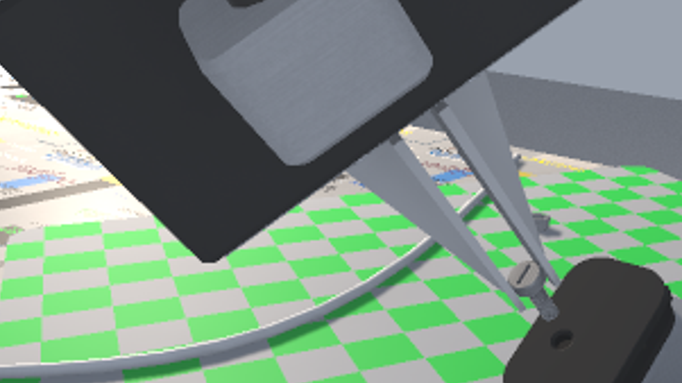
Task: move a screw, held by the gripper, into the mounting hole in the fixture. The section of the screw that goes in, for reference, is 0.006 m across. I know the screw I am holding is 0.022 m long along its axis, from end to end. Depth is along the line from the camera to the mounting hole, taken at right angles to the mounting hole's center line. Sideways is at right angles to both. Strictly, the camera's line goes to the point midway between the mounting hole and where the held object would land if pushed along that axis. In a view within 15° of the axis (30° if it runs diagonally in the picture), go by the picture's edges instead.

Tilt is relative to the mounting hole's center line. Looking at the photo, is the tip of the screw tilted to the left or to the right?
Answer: To the right.
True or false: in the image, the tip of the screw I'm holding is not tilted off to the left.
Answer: True
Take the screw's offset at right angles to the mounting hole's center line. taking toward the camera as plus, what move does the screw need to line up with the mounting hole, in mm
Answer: +2.6 mm
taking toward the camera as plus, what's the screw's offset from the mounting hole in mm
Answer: -2.6 mm
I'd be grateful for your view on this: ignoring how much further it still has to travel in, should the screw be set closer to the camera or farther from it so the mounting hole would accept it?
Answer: closer
